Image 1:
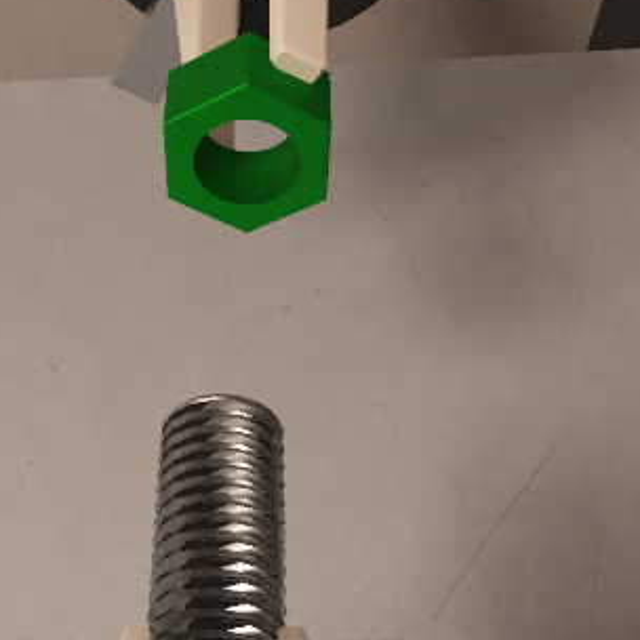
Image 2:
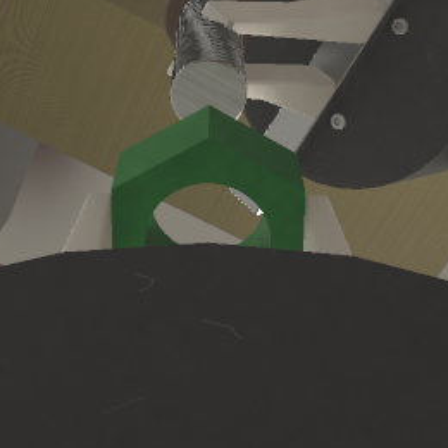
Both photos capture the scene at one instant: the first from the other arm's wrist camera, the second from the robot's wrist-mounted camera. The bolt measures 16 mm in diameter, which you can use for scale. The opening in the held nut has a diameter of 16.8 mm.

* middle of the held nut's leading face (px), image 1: [246, 163]
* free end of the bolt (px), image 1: [222, 430]
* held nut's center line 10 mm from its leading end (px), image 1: [248, 124]
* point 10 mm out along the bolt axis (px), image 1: [223, 371]
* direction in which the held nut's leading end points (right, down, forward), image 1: [-0.04, 0.76, -0.64]
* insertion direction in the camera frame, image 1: [-0.03, 0.77, -0.64]
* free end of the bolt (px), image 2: [208, 96]
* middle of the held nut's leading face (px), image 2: [208, 199]
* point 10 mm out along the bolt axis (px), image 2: [208, 113]
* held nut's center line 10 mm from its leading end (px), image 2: [207, 229]
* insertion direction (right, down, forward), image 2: [0.00, -0.27, 0.96]
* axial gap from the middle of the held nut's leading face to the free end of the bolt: 54 mm
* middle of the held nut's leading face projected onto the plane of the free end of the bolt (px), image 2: [210, 82]
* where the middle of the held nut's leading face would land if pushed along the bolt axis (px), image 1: [242, 436]

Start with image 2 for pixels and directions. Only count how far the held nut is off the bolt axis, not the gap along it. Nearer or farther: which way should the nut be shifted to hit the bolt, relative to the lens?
Farther

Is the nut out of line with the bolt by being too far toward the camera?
Yes

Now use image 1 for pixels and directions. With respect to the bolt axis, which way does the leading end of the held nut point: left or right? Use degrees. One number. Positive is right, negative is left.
-0.9

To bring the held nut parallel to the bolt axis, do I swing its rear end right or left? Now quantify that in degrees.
left, 0.9°
